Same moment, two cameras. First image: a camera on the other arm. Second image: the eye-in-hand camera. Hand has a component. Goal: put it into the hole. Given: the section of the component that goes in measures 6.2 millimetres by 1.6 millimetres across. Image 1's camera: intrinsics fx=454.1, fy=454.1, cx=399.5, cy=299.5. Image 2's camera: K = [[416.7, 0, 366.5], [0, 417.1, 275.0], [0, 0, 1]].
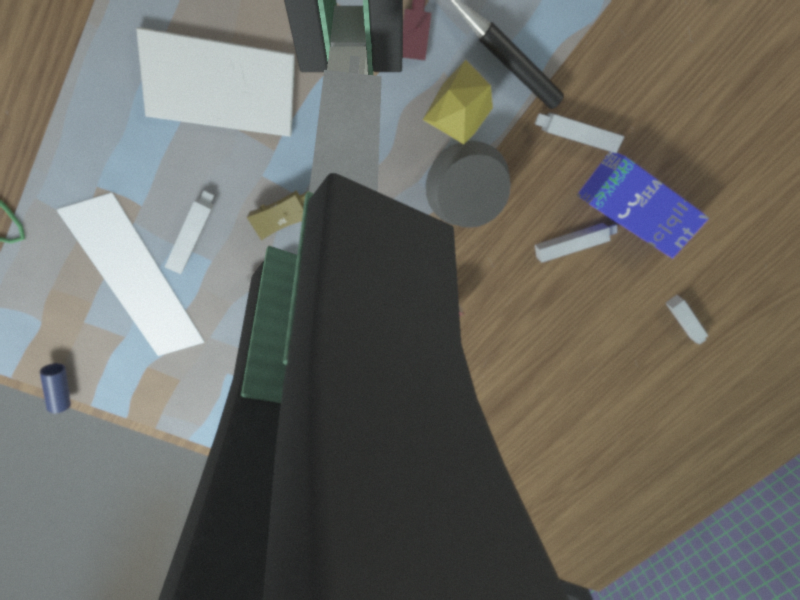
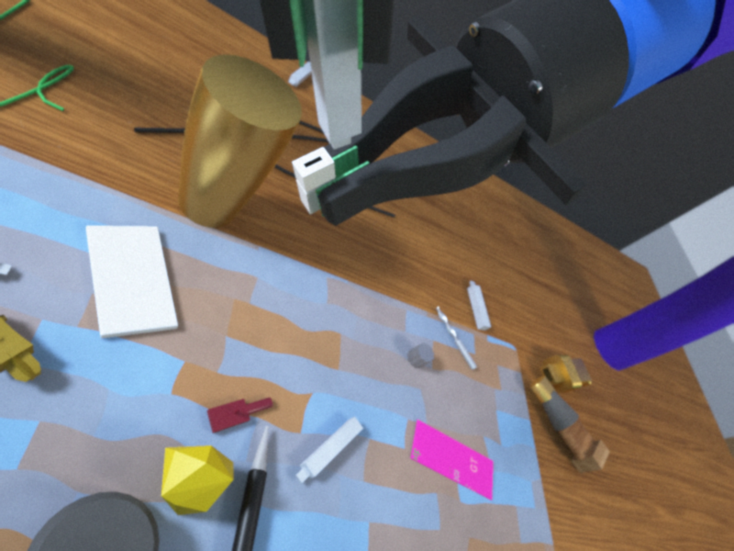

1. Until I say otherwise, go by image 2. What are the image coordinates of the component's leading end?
(341, 144)

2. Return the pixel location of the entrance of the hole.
(313, 161)

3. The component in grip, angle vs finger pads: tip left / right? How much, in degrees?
0.9° right

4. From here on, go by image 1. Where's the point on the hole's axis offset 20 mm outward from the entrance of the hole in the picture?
(342, 175)

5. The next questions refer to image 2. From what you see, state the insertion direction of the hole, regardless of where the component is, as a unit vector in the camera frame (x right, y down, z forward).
[-0.01, 0.40, 0.92]

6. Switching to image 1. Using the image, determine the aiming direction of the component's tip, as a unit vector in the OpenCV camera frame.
[0.00, -0.89, 0.46]

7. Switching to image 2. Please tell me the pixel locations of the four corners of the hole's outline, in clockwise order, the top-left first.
(302, 164), (320, 155), (323, 159), (305, 168)

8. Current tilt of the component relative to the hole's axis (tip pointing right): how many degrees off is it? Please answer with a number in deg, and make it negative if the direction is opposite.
+0.6

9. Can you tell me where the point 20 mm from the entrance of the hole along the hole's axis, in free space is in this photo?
(305, 117)

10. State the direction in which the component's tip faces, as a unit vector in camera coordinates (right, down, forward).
[0.00, 0.40, 0.92]

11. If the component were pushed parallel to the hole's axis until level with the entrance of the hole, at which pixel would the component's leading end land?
(342, 154)

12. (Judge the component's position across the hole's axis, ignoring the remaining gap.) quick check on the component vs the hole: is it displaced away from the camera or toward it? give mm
away from the camera, 2.1 mm

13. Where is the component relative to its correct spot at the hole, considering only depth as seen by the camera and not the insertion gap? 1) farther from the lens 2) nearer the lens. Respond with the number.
1

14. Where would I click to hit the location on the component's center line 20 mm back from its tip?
(337, 96)

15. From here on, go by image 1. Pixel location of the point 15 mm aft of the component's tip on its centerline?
(349, 131)

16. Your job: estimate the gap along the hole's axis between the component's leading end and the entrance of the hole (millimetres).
4.6

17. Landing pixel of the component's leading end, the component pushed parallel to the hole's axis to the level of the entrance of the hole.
(355, 54)

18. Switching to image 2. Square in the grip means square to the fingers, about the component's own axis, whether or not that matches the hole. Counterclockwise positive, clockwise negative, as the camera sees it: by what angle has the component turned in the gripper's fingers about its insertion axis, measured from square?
27.0°

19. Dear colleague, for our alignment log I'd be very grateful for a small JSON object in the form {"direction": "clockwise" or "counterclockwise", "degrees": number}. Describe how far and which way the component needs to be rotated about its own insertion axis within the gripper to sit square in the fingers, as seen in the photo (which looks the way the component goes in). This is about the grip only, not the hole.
{"direction": "clockwise", "degrees": 27.0}

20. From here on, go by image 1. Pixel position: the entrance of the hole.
(348, 100)

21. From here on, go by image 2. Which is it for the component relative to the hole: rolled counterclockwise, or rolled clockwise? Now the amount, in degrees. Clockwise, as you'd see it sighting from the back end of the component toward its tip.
7.1° clockwise

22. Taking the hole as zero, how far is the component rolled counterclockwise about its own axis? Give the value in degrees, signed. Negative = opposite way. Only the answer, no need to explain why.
-7.1

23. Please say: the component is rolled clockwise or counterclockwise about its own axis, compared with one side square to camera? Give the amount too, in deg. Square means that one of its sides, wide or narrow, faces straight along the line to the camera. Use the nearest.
19.9° counterclockwise

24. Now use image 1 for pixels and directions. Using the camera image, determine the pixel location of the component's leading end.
(354, 71)

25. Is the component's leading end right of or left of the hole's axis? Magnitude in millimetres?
0.7 mm right
